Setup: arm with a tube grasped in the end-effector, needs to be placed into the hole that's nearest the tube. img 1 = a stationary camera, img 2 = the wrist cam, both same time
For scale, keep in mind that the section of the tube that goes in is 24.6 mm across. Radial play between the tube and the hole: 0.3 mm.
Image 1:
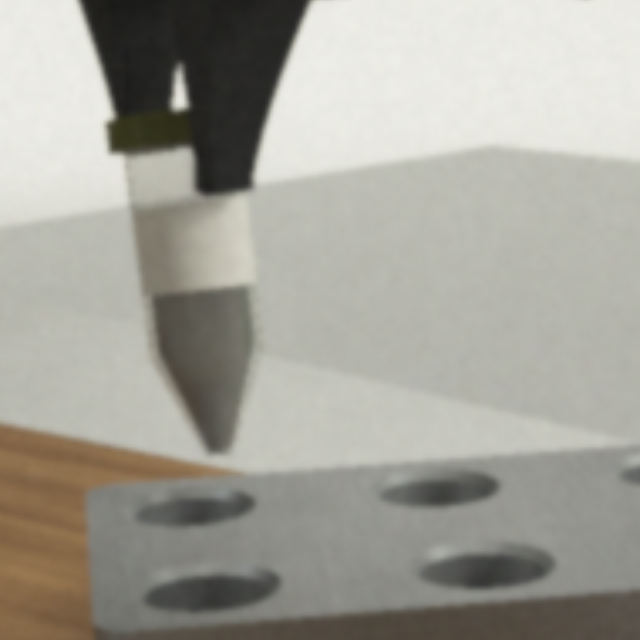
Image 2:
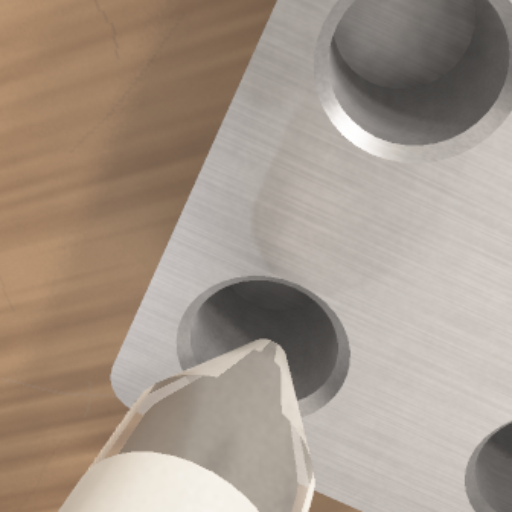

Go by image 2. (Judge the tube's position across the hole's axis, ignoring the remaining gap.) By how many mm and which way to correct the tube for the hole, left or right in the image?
1 mm left
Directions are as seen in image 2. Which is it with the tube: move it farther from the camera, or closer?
Move it farther from the camera, 8 mm.
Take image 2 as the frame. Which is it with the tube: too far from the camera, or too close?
Too close to the camera, 8 mm.
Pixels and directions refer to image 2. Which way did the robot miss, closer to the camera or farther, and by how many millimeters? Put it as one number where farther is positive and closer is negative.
-8 mm
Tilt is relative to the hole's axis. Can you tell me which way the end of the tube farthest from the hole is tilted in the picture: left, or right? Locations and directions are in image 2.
Left
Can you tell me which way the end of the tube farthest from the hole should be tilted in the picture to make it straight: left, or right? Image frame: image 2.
Right
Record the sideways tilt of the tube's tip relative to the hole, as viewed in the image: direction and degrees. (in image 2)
Right, 10°
